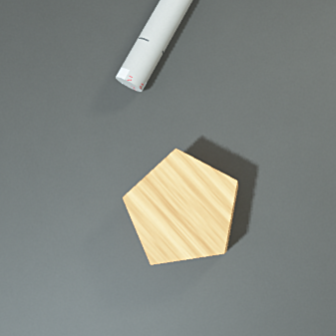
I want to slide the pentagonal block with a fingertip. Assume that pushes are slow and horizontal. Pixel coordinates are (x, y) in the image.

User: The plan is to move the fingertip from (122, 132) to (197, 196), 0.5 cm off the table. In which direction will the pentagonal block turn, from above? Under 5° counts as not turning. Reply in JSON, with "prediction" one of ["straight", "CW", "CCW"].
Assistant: {"prediction": "CW"}
